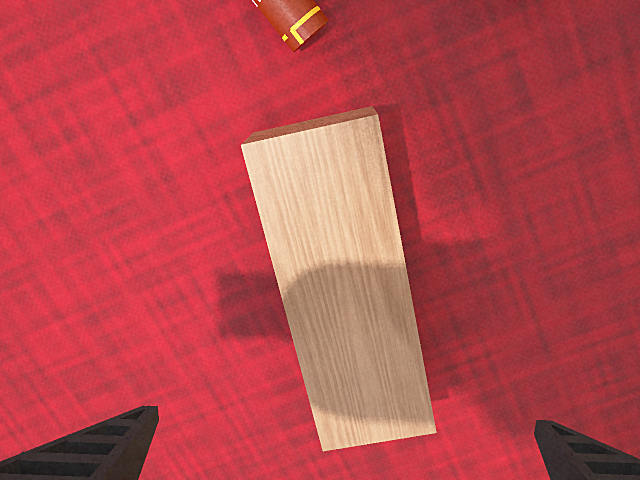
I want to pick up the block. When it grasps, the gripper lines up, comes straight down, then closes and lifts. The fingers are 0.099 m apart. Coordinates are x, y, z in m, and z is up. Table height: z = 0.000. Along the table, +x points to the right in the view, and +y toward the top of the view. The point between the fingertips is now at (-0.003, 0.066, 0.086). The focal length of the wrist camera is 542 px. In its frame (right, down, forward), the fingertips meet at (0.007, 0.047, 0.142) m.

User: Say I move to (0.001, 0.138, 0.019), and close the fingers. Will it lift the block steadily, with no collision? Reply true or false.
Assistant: false

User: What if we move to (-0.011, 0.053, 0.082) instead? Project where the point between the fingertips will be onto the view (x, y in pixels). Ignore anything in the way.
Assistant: (316, 446)

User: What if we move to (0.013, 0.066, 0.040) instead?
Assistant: (390, 333)

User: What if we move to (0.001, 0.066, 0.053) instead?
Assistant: (357, 353)

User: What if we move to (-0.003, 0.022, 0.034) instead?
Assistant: (341, 426)

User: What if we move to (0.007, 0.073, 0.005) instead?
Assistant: (366, 274)

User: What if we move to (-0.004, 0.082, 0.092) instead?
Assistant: (343, 378)
